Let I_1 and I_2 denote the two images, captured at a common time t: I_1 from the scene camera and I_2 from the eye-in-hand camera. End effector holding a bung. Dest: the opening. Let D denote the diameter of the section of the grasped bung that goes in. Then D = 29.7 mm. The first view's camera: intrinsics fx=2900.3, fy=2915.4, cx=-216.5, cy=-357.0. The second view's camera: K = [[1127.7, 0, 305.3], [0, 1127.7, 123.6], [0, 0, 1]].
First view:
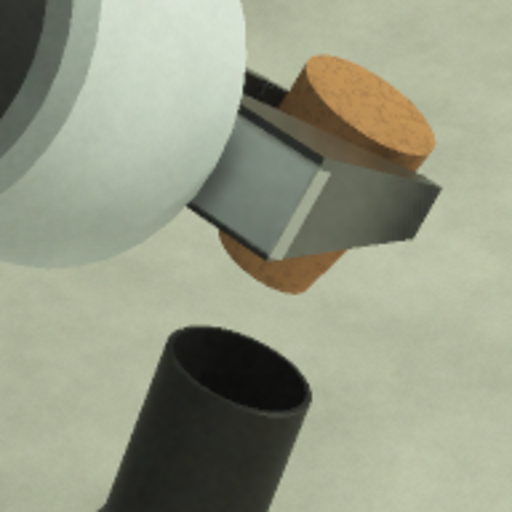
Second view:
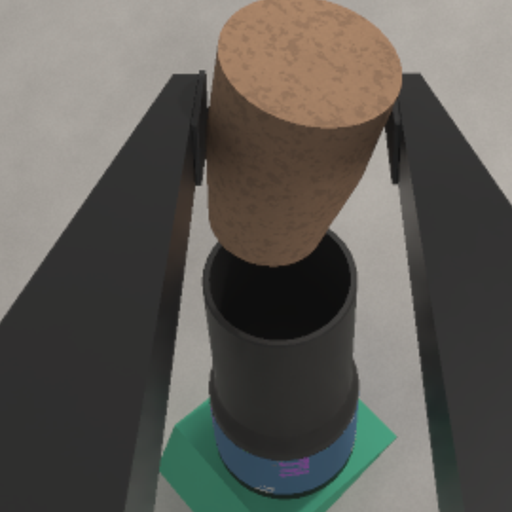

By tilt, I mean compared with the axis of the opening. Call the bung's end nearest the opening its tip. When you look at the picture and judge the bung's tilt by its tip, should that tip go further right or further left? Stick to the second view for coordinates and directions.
The tip should go further right.

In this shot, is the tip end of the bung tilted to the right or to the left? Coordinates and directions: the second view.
It's tilted to the left.

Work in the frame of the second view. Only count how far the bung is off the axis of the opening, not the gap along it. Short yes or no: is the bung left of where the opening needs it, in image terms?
Yes

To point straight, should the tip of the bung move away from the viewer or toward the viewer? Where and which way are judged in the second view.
away

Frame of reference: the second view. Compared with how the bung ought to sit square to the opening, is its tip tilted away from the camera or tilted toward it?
Toward it

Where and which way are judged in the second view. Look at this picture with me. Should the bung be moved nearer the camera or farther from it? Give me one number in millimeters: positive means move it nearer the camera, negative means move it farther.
-4 mm

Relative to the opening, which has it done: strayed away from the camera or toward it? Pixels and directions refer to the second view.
toward
